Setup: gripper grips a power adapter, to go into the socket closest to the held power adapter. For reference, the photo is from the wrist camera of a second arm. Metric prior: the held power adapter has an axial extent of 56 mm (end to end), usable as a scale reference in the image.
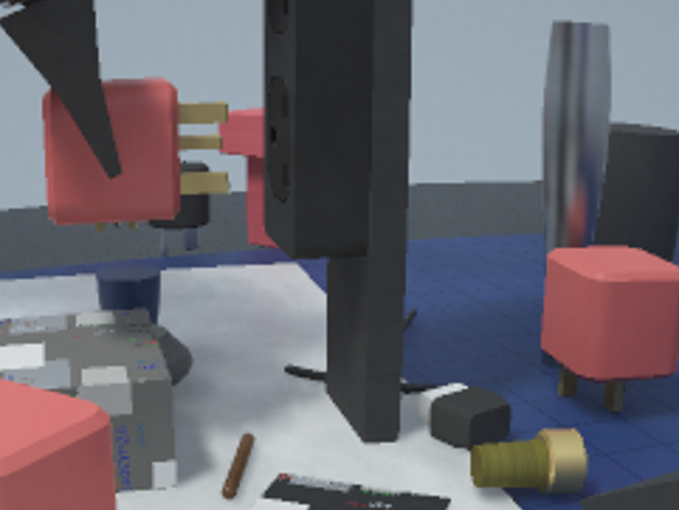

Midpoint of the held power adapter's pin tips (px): (224, 143)
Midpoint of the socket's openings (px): (278, 138)
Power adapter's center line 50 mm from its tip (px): (68, 150)
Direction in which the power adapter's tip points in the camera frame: [0.98, -0.07, 0.16]
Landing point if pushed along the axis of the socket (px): (278, 142)
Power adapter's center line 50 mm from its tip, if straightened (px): (67, 151)
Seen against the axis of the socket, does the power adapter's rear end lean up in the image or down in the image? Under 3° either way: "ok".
ok
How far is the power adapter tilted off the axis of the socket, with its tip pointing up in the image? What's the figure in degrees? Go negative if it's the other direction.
0
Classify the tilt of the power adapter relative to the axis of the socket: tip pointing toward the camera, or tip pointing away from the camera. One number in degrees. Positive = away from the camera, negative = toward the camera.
-3
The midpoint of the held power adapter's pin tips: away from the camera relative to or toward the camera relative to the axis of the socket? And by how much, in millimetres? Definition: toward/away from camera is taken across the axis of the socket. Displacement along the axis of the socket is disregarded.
Can't tell exactly from this view: probably between 13.0 mm toward and 6.0 mm away. A closer look or another angle would help.
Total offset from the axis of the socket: 1.4 mm
